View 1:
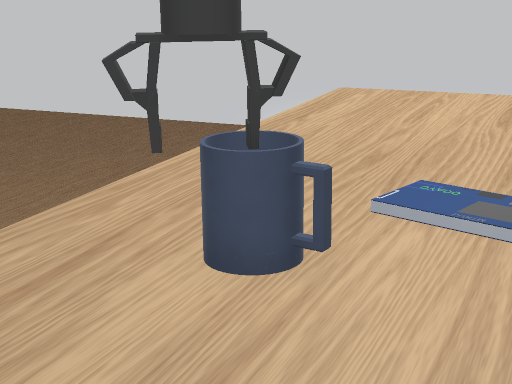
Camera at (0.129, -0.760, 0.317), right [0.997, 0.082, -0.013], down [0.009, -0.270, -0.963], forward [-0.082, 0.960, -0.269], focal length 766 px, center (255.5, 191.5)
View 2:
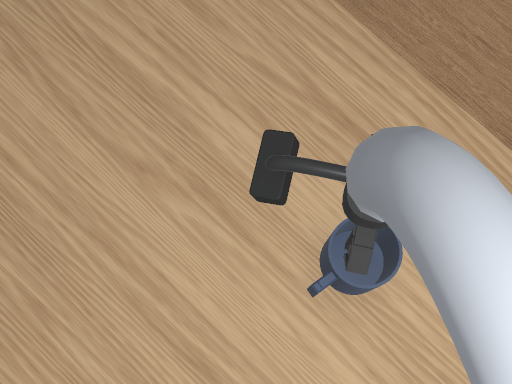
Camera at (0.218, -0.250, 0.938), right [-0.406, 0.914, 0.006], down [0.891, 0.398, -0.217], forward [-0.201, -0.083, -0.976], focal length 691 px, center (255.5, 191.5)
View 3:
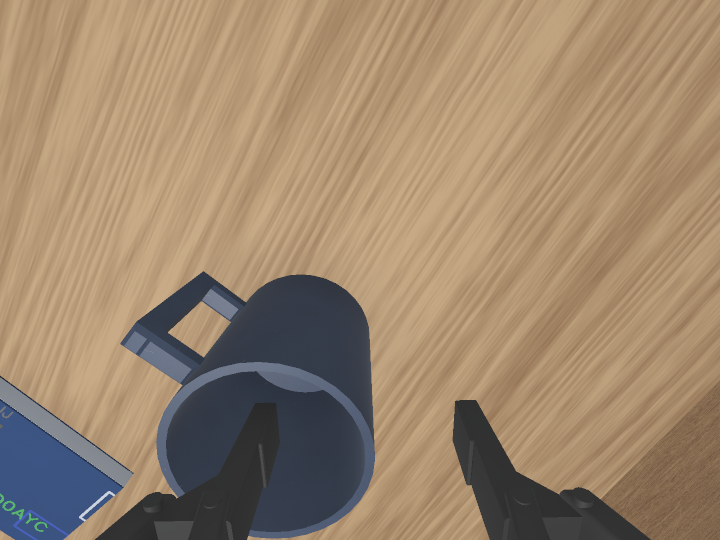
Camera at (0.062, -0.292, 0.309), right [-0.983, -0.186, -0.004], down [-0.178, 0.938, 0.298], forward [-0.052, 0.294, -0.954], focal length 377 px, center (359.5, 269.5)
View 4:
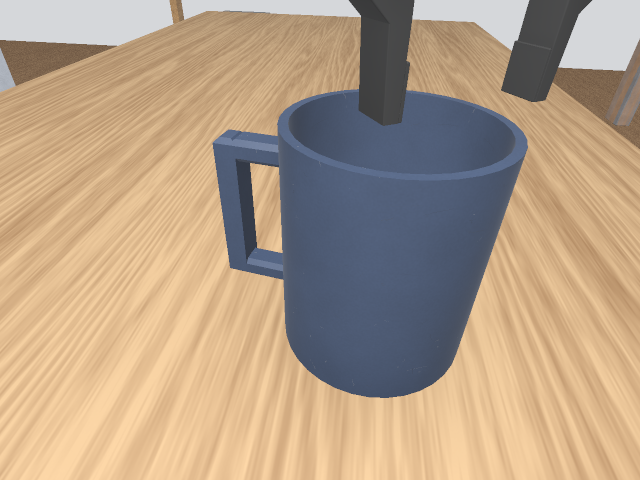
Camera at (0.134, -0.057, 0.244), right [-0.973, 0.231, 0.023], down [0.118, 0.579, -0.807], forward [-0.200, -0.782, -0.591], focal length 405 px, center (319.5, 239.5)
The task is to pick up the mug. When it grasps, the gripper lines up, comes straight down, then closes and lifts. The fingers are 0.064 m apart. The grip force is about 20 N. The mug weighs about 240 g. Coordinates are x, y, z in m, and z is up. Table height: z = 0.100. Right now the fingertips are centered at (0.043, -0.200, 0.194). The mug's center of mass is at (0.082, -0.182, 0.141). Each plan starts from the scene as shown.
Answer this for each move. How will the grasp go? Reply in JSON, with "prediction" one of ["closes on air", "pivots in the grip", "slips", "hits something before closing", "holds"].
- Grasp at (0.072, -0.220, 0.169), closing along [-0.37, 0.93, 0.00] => {"prediction": "holds"}
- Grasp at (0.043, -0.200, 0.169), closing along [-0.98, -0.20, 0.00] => {"prediction": "holds"}
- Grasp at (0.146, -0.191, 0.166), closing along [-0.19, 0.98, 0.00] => {"prediction": "closes on air"}
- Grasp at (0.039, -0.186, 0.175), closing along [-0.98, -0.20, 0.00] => {"prediction": "holds"}
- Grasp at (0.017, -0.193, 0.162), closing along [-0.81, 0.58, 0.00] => {"prediction": "hits something before closing"}
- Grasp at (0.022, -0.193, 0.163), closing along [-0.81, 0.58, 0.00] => {"prediction": "hits something before closing"}
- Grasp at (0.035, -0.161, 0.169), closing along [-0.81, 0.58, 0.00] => {"prediction": "holds"}
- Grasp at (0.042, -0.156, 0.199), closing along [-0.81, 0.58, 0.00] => {"prediction": "closes on air"}
